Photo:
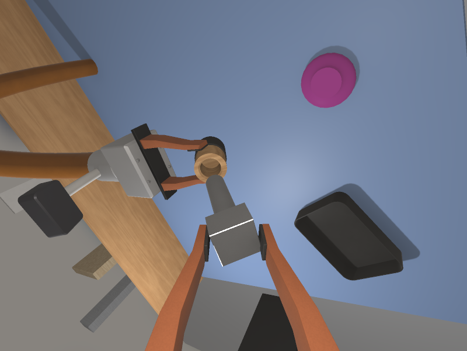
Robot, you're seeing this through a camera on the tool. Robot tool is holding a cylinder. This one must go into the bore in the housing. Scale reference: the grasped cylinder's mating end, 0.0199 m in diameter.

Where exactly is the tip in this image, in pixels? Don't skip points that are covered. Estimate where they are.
(214, 182)
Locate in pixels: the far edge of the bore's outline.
(210, 178)
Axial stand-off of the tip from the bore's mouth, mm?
Hard to tell from this far: about 0 to 25 mm. A closer look would settle it.
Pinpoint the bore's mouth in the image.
(210, 168)
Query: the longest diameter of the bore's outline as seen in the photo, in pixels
21 px
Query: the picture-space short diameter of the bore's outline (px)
19 px
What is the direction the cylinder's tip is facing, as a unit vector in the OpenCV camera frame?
[-0.24, -0.42, 0.87]
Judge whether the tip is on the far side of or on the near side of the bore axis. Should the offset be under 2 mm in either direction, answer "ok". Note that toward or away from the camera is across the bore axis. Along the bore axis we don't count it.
Far side
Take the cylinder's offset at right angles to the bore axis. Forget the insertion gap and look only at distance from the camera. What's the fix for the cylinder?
Move it toward the camera.
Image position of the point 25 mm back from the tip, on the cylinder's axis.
(219, 194)
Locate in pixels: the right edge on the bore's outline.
(221, 168)
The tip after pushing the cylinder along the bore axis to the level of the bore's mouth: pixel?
(214, 174)
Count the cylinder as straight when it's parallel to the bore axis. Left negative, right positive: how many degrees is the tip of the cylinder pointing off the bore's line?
-9°
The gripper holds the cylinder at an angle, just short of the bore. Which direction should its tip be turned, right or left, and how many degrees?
Right, 9 degrees
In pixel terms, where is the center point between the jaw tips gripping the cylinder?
(234, 231)
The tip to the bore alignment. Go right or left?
Left
